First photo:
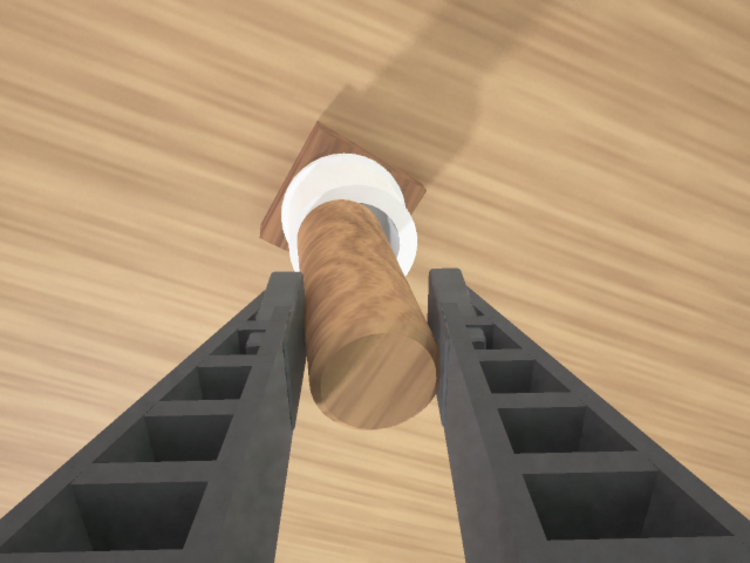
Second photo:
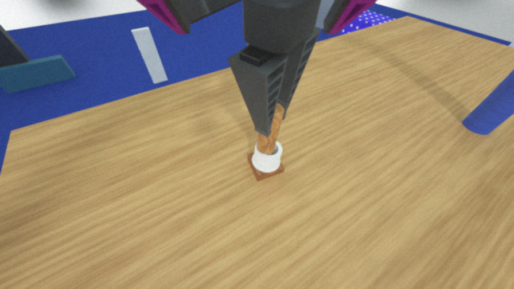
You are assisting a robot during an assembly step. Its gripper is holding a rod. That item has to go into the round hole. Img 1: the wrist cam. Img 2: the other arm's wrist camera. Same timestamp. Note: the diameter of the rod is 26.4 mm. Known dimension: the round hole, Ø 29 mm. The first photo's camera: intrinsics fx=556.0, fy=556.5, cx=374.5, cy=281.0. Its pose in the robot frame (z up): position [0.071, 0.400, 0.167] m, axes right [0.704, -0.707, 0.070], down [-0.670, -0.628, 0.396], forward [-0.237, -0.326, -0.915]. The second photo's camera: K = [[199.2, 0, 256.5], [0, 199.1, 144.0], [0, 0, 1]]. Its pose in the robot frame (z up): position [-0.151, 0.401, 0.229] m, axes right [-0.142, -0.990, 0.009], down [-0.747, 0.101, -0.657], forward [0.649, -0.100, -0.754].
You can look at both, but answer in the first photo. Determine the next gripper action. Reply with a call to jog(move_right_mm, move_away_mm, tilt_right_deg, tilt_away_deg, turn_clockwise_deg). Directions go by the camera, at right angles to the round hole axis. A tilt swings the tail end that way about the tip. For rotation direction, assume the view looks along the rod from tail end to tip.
jog(3.5, 4.2, 0, 0, 0)
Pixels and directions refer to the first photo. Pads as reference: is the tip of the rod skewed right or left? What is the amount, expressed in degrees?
left, 8.2 degrees
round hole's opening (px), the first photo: (354, 247)
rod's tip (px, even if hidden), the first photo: (339, 238)
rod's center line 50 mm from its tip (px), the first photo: (362, 320)
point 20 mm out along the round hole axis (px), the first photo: (363, 275)
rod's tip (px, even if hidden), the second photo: (265, 148)
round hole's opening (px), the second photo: (268, 147)
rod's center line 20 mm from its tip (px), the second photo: (267, 138)
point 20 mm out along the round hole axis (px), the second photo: (270, 138)
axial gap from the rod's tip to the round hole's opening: 0.1 mm
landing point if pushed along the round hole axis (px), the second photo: (265, 148)
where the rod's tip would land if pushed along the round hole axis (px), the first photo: (339, 238)
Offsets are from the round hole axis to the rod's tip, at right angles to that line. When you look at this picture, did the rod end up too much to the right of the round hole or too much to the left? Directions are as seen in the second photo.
left
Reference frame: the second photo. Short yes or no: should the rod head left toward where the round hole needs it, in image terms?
No
